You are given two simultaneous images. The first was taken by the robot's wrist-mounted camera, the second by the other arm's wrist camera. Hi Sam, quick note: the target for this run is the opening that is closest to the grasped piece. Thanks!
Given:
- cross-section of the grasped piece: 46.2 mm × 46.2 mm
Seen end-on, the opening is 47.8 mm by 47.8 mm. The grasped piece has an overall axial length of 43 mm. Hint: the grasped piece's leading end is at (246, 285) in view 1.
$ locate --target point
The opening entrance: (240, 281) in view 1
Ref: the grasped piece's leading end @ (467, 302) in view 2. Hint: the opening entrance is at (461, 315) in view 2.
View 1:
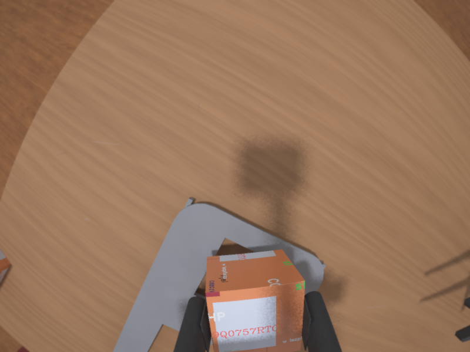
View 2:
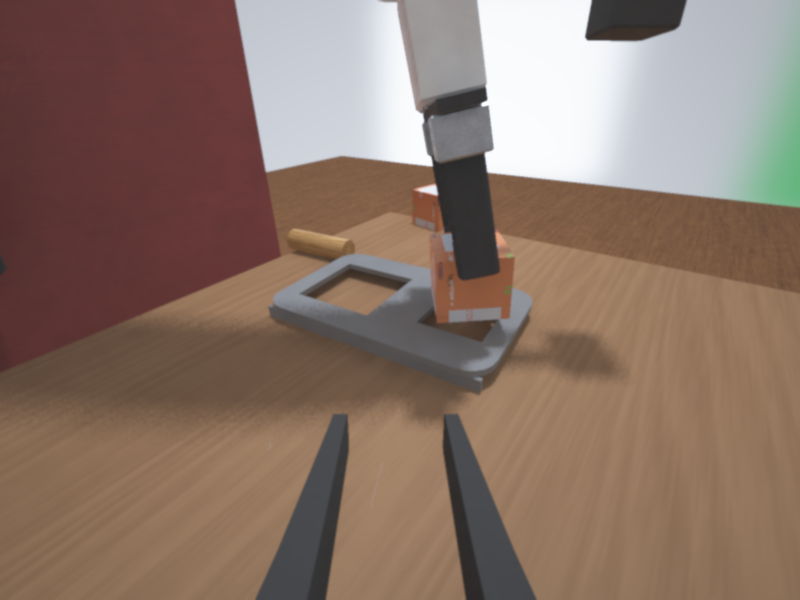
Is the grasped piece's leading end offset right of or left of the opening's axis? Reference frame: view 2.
right
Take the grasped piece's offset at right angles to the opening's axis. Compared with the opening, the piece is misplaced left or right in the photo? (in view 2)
Right
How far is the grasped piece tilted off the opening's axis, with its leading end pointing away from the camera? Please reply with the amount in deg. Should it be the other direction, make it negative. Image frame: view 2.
1
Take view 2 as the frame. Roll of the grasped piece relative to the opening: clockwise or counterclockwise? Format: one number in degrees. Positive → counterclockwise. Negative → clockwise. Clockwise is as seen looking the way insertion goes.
32
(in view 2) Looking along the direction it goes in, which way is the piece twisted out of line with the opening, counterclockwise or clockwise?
It's twisted 32° counterclockwise out of line.
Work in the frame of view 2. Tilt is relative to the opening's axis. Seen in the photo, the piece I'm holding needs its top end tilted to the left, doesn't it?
No
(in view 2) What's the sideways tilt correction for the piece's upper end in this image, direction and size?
Right, 3°
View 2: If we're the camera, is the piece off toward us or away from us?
toward us
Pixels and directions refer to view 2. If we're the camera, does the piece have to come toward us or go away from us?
away from us
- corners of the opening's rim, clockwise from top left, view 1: (225, 237), (286, 266), (253, 319), (193, 294)
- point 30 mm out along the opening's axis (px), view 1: (244, 303)
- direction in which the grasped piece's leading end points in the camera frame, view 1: [-0.08, -0.08, 0.99]
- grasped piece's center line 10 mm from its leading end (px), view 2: (467, 290)
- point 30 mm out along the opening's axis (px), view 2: (464, 277)
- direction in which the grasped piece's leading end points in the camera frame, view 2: [0.07, 0.86, 0.50]
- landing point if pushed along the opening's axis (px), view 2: (466, 317)
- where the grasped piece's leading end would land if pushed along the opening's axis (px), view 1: (244, 278)
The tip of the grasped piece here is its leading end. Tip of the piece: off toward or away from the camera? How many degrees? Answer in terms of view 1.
Toward, 3°
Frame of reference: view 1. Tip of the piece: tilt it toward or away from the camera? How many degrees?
Away, 3°
